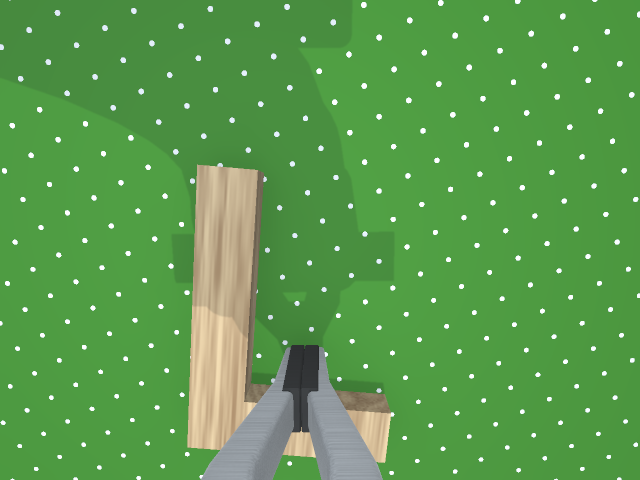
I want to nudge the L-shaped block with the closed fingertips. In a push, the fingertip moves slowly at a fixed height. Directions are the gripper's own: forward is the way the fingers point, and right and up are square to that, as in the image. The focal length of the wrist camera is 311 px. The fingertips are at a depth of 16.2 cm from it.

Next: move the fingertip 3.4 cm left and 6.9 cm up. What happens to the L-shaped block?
It slides, and turns counterclockwise by about 10° (seen from above).

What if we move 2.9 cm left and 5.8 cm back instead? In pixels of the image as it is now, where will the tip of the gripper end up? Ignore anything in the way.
(211, 451)
